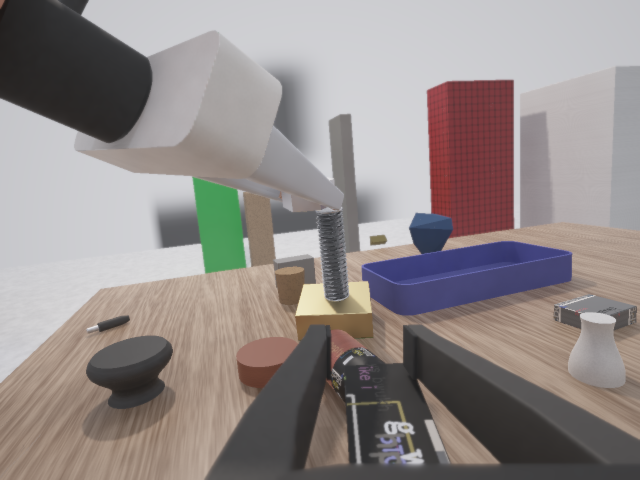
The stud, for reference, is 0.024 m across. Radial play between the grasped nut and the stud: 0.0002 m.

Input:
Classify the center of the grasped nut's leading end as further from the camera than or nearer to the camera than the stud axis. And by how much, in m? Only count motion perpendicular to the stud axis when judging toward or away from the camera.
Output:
Hard to tell from this view: probably between 0.0140 m nearer and 0.0010 m further. I'd look again from closer, or from another side.

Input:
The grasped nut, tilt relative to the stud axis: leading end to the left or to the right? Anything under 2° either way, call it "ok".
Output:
ok
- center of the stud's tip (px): (328, 208)
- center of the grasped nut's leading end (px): (309, 205)
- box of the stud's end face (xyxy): [316, 205, 341, 211]
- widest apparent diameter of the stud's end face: 25 px
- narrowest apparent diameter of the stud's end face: 6 px
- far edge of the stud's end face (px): (328, 205)
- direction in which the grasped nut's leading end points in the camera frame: [0.10, 0.95, 0.30]

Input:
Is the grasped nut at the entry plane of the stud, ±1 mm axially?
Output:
no
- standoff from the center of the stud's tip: 0.0064 m
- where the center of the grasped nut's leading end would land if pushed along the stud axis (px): (310, 212)
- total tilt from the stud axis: 0°
